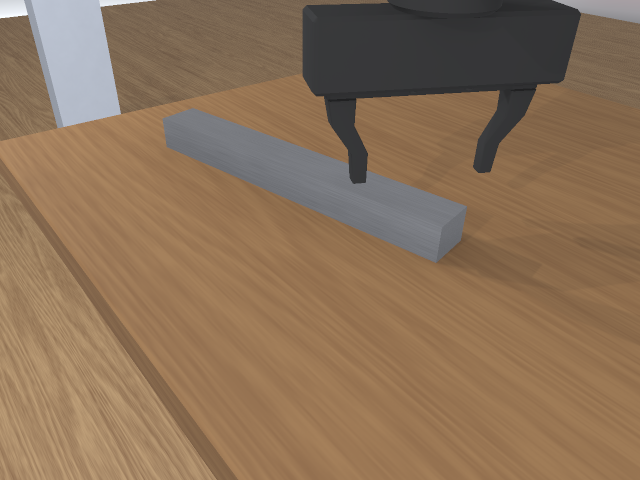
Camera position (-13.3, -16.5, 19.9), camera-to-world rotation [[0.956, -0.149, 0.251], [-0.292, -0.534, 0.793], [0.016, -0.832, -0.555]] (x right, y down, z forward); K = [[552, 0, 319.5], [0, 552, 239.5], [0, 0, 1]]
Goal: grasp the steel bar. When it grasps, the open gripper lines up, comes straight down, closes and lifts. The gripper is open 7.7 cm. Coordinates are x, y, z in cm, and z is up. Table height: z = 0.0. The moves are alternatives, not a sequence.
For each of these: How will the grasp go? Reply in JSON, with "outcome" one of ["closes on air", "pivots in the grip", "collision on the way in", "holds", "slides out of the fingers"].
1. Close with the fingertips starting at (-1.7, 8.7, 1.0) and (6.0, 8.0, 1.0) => {"outcome": "slides out of the fingers"}
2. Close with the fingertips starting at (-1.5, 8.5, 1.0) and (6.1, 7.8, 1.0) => {"outcome": "slides out of the fingers"}
